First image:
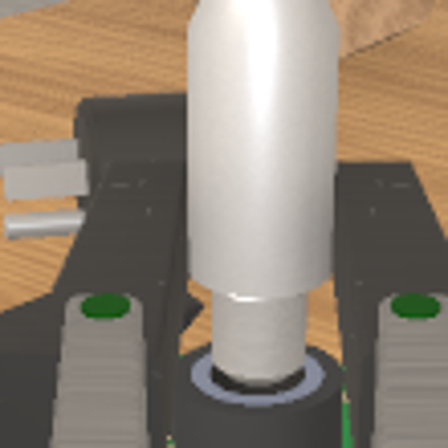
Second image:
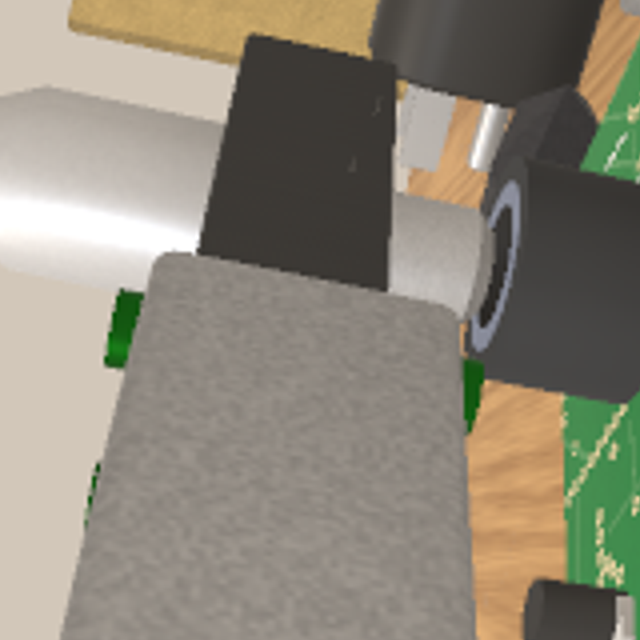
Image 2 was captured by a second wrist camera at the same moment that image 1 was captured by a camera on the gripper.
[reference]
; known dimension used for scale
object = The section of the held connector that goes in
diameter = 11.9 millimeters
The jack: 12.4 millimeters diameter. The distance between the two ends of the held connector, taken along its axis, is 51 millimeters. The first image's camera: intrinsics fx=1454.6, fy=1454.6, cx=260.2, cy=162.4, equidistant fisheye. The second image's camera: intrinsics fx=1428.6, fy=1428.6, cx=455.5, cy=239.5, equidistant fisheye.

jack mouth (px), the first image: [257, 373]
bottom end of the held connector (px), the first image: [258, 369]
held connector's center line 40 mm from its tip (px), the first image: [263, 63]
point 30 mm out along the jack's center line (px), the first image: [259, 150]
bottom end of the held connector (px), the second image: [482, 272]
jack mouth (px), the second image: [495, 266]
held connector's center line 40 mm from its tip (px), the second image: [72, 187]
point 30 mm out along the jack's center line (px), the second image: [191, 203]
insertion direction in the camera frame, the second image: [0.96, 0.20, 0.17]
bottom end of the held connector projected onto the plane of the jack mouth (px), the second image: [495, 275]
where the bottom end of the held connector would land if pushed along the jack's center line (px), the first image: [258, 379]

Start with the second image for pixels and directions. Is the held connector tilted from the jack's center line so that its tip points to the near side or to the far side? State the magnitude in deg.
far side, 1 deg

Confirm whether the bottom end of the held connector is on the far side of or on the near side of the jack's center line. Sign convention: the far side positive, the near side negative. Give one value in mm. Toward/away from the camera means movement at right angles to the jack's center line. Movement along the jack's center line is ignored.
-1.2

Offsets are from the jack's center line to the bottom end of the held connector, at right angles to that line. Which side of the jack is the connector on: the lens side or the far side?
the lens side
